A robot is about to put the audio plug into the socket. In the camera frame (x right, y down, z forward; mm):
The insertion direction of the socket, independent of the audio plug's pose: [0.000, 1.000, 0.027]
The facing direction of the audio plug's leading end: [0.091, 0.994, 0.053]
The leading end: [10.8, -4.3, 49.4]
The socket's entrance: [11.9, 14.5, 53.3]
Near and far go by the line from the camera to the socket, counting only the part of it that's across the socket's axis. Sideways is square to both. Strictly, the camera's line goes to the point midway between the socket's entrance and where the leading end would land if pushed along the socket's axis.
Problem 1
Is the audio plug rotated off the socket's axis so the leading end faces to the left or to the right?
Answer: right

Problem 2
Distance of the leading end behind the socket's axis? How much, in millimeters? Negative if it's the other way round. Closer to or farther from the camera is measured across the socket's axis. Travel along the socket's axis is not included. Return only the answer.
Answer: -3.6

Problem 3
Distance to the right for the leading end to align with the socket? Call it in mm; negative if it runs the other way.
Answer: 0.3
